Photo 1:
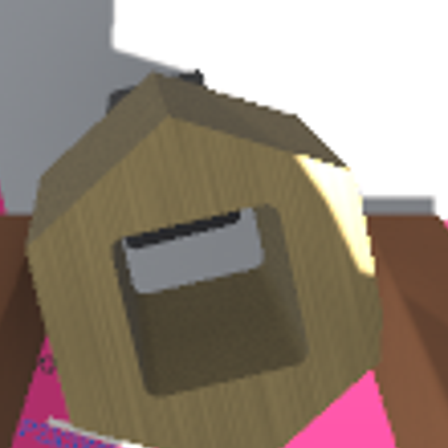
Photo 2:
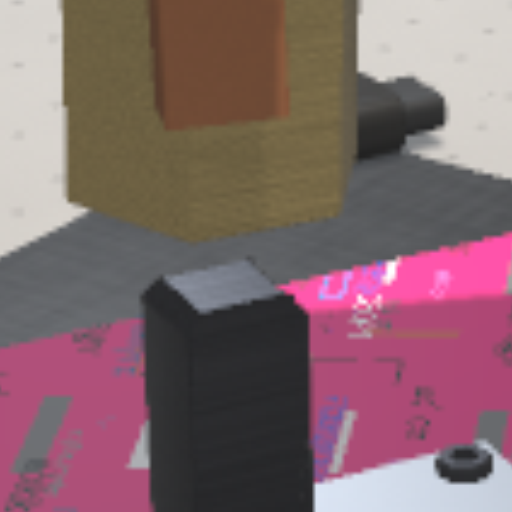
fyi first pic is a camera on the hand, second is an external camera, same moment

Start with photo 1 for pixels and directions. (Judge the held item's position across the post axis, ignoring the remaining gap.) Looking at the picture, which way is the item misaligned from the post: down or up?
Down

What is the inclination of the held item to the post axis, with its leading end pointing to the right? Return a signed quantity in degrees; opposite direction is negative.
-2.1

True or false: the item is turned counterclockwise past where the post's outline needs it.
False

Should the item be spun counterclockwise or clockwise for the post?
Counterclockwise
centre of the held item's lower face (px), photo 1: (186, 217)
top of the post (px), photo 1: (170, 185)
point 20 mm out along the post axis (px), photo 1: (173, 230)
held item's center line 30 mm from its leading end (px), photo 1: (210, 298)
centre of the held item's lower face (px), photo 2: (214, 177)
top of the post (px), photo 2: (223, 285)
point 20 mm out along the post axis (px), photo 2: (216, 94)
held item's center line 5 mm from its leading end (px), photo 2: (214, 129)
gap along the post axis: 12.0 mm
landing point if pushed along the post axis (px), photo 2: (219, 292)
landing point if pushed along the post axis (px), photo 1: (183, 191)
